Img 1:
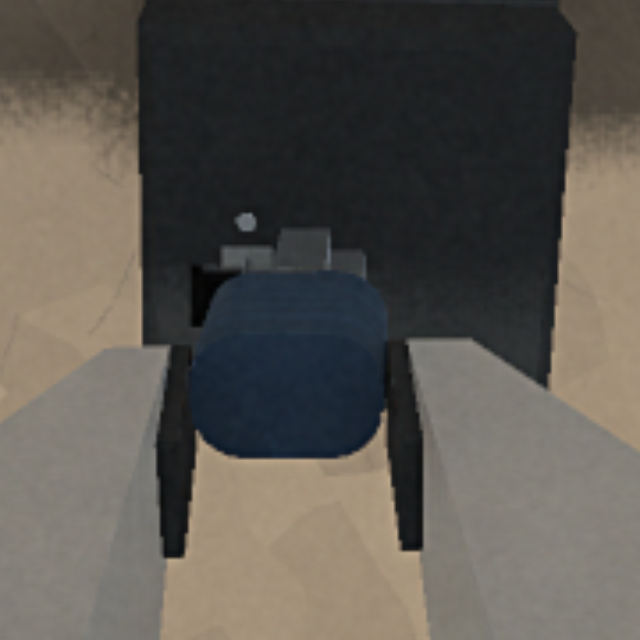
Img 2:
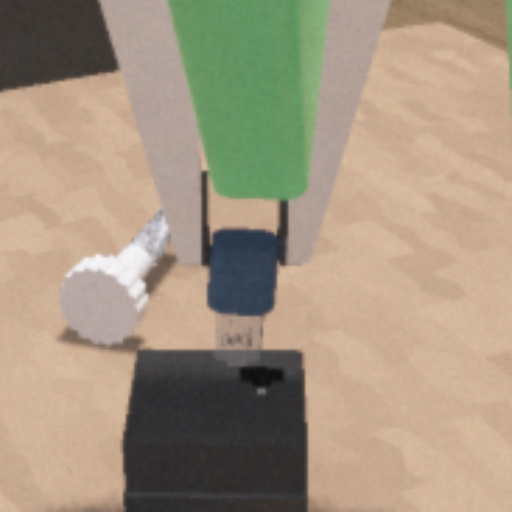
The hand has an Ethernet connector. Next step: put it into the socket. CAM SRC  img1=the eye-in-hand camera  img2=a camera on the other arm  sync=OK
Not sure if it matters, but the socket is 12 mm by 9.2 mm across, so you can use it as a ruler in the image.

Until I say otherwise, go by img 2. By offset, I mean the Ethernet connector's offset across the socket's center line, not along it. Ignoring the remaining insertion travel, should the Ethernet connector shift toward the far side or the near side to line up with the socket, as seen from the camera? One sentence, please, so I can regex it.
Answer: It should shift toward the far side.
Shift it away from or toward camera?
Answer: Away
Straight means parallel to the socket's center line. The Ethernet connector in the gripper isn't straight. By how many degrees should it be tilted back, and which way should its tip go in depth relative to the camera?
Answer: 2°, tip toward the camera
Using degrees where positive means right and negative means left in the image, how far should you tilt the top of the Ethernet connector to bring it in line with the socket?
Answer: -4°
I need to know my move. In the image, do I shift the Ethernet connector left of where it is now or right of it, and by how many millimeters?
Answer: Right of it, 6.4 mm
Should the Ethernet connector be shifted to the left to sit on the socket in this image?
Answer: No
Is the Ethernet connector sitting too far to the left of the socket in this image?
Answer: Yes
